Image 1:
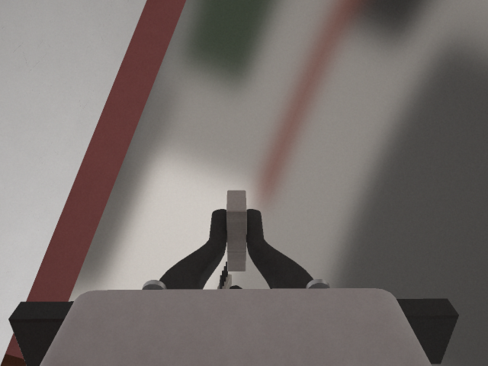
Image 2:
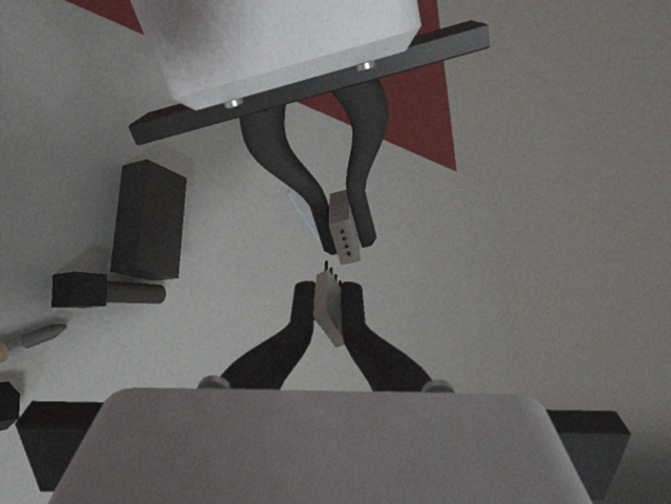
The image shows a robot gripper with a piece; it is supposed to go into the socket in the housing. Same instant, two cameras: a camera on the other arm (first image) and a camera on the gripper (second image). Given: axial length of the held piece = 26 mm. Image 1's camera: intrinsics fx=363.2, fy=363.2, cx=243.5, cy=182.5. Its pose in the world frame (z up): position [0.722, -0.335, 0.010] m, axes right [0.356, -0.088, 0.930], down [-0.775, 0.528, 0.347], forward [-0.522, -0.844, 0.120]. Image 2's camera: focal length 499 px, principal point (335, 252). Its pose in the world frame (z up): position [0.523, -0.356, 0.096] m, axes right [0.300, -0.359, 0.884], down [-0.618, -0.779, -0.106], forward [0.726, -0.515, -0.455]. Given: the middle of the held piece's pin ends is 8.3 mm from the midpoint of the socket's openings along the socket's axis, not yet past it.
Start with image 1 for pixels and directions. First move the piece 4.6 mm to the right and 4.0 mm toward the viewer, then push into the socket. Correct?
Not yet. Swing the piece's tail end 2 degrees to the right and 2 degrees toward the viewer, pivoting on its leading end. Twist it 15 degrees clockwise, as seen from its tail end. Then make that move, and push it straight in.
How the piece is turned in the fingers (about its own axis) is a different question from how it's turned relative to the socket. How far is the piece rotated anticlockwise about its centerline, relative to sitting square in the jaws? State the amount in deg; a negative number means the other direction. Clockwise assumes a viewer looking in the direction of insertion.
+31
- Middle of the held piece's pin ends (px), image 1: (224, 269)
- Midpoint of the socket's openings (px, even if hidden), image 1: (236, 258)
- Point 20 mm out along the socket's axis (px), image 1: (236, 299)
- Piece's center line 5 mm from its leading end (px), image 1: (223, 278)
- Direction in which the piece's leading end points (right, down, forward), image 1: [0.05, -0.87, -0.49]
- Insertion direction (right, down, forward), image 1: [0.01, -0.89, -0.46]
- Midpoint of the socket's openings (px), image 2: (345, 242)
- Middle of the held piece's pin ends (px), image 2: (333, 271)
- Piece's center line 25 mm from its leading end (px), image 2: (330, 329)
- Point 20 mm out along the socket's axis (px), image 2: (347, 278)
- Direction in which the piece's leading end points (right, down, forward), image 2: [0.02, -0.51, 0.86]
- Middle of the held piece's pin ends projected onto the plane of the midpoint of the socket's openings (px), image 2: (333, 257)
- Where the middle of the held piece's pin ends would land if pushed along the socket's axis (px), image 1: (223, 251)
